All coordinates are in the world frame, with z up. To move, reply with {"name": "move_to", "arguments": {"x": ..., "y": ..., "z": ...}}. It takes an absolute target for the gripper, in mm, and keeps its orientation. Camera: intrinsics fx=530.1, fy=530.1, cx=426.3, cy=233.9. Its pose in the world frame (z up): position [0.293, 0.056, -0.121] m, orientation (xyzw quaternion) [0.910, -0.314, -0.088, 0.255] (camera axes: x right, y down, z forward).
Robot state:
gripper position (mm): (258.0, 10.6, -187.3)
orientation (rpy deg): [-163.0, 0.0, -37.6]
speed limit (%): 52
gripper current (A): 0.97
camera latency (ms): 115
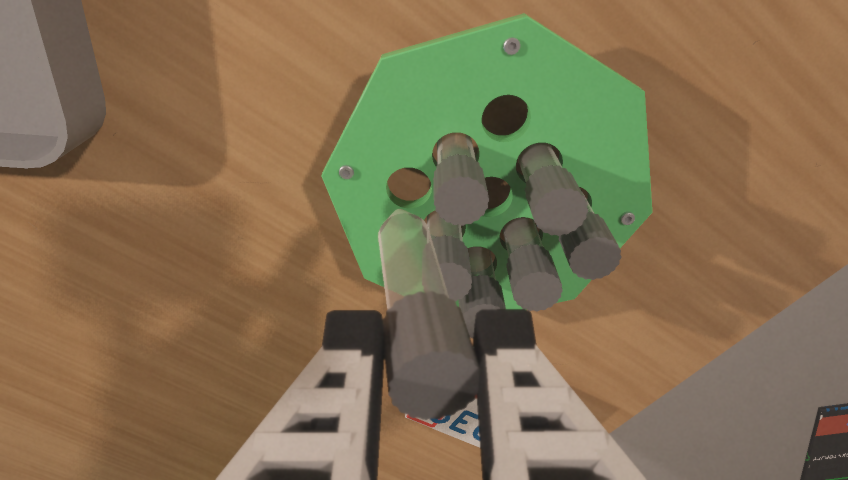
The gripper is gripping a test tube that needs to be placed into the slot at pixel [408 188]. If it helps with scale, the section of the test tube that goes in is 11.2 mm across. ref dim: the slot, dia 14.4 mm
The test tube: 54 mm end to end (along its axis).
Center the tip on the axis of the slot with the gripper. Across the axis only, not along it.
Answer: {"name": "move_to", "arguments": {"x": 250.3, "y": -0.6, "z": -187.3}}
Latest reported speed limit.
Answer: 52%
